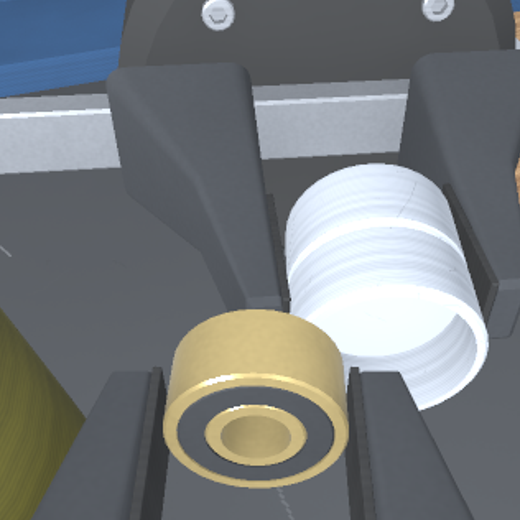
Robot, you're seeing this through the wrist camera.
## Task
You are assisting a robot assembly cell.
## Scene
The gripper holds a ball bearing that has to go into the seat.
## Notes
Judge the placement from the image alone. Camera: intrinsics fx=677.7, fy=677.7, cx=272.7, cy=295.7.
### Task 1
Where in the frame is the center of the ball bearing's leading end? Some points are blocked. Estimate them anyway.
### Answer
(258, 371)
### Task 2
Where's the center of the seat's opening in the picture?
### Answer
(387, 359)
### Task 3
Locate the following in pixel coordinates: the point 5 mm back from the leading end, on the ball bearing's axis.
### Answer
(256, 406)
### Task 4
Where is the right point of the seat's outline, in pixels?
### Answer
(476, 354)
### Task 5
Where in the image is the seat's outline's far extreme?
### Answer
(385, 411)
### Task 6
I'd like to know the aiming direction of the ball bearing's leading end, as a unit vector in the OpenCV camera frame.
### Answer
[0.01, -0.67, 0.75]
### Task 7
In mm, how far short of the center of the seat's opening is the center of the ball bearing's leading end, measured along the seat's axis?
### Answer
2 mm
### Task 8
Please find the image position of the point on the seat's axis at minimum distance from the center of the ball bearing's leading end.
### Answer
(388, 370)
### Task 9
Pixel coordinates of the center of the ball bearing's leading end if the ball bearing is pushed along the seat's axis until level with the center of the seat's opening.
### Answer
(258, 360)
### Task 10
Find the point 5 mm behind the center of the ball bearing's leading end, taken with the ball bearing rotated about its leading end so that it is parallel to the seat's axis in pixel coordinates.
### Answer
(257, 408)
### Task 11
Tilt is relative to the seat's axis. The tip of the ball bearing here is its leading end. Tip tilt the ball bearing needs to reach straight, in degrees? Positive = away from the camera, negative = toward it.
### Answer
-3°
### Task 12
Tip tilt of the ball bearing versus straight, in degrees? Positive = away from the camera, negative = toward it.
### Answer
+3°
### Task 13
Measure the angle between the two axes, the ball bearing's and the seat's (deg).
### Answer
3°
